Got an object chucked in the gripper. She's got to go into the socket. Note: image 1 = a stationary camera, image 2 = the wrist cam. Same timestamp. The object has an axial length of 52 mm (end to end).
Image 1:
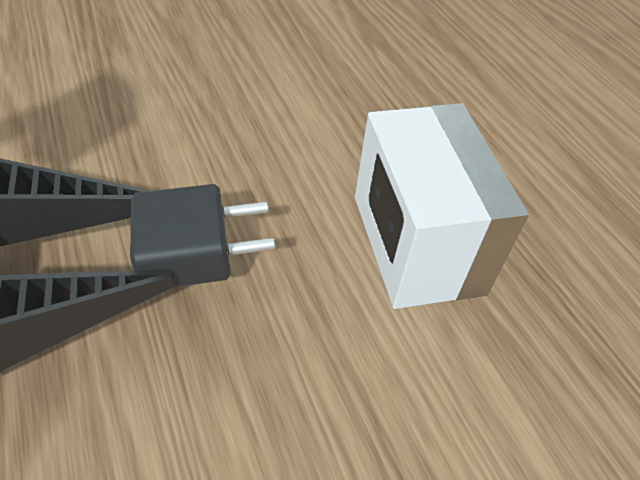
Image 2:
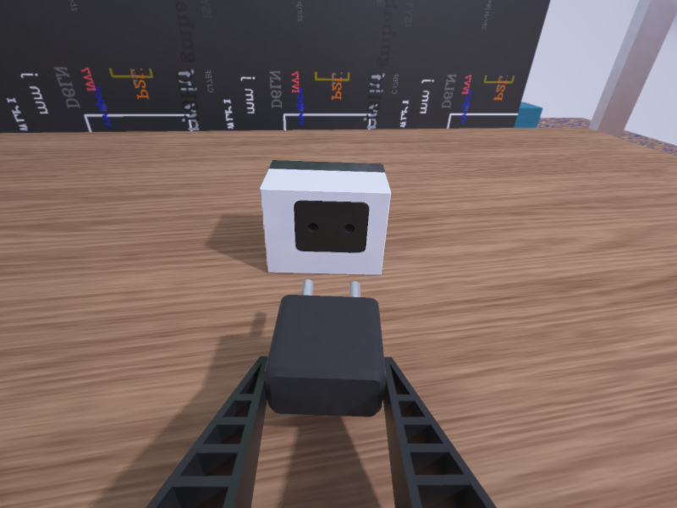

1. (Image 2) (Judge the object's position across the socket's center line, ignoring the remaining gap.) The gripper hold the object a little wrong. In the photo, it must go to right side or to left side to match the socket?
Left side

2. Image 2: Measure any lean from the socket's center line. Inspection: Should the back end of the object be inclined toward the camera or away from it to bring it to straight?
The back end should be inclined 2° toward the camera.

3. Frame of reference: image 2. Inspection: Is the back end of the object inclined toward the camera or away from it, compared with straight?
The back end is inclined 2° away from the camera.

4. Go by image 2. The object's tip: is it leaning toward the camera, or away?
toward
